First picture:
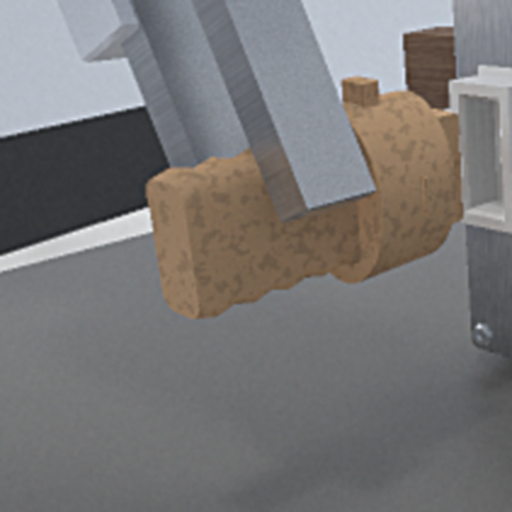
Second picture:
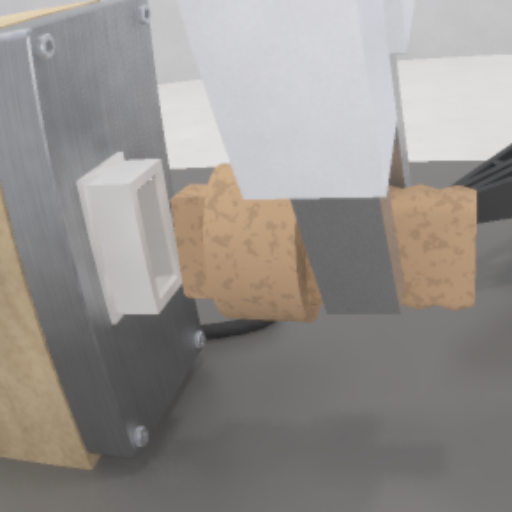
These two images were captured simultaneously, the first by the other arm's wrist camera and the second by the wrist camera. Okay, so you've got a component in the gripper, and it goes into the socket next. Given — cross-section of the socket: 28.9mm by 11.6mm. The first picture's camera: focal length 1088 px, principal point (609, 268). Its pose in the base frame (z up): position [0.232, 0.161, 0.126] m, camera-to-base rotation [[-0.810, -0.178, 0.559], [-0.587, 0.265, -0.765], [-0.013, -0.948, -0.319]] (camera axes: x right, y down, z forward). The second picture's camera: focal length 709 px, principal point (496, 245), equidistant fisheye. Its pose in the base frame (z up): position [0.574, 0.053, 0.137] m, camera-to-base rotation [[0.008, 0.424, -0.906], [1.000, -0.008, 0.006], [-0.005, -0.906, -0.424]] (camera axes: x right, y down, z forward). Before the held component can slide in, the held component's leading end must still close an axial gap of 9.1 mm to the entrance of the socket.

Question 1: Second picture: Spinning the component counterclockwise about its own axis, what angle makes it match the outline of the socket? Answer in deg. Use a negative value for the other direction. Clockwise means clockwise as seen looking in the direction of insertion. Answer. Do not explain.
3
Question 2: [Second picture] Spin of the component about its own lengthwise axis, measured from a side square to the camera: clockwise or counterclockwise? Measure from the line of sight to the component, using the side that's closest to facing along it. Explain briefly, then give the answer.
Across its tip, its midline runs from (177, 193) to (190, 286)
Square to the camera, that would run from (186, 190) to (183, 291)
So it's rolled about 23° counterclockwise
Answer: Counterclockwise
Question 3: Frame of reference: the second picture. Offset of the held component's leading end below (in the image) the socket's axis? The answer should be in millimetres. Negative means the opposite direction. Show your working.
Tip at (184, 241), socket at (158, 236)
Gap along the axis ≈ 9.1 mm
Pushed straight in, it lands at (153, 241)
Its miss has a component of 5.3 px down in the image
Scale that way ≈ 3.8 px/mm
Offset = 5.3 / 3.8 = 1.4 mm
Answer: 1.4
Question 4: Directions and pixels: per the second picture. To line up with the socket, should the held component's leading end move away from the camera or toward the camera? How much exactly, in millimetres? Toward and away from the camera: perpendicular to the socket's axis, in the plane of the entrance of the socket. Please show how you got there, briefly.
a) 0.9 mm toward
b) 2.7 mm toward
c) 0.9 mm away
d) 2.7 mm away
The second picture: tip at (184, 241), socket at (158, 236)
The first picture: tip at (446, 163), socket at (481, 157)
Let g be the gap along the axis, d the offset away from the second picture's camera, and s the offset downward in the second picture
s ≈ 1.4 mm
In the second picture it looks 6.9 mm out along the axis: 0.89 g + 0.45 d = 6.9
In the first picture it looks 8.5 mm out along the axis: 0.7 g - 0.53 d + 0.48 s = 8.5
Solving: g = 9.1 mm, d = -2.7 mm
Answer: d
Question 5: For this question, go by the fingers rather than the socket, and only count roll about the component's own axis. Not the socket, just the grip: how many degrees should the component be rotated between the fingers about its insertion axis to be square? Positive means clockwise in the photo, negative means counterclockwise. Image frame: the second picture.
-28°
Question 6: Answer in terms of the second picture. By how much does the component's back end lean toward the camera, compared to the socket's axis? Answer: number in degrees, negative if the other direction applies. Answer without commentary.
0
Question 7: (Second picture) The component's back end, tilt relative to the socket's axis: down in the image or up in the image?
Down
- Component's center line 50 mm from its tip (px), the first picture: (280, 216)
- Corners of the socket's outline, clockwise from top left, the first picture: (461, 97), (496, 102), (501, 216), (467, 209)
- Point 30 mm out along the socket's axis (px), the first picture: (392, 181)
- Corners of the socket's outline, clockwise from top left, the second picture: (138, 192), (157, 177), (176, 274), (160, 294)
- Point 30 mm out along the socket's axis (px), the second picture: (262, 234)
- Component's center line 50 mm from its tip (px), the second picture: (371, 246)
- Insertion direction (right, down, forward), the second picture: [-1.00, 0.01, -0.01]
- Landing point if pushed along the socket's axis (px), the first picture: (472, 156)
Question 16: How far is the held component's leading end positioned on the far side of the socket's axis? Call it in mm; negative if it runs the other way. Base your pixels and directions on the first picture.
3.0
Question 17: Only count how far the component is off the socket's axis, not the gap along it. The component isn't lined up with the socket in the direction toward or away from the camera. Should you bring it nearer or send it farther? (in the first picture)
Nearer
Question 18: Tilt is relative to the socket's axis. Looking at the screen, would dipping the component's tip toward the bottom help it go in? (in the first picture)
Yes
